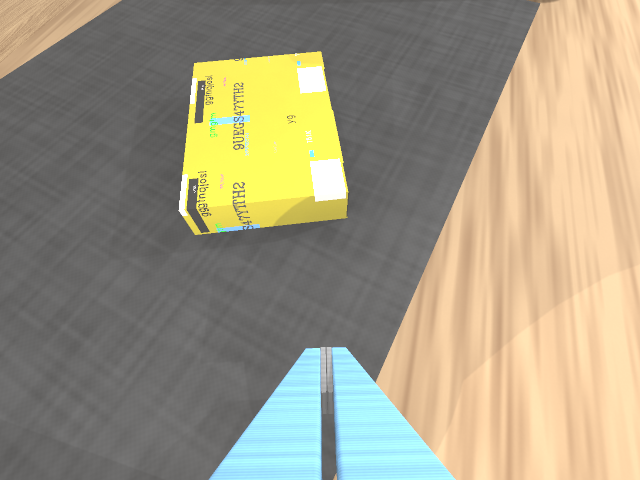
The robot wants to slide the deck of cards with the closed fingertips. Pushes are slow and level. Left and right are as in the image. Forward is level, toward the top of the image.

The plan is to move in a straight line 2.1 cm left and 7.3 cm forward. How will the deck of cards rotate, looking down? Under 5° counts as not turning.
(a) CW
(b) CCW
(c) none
c
